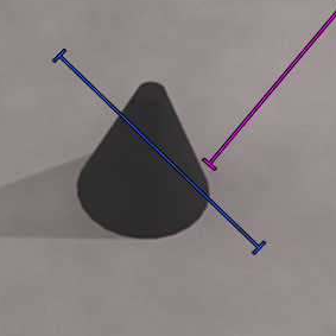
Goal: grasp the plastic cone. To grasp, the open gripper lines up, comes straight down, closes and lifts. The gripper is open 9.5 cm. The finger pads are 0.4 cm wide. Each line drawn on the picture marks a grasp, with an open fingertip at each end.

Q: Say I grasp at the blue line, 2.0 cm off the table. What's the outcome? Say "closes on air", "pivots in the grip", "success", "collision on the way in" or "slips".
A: success
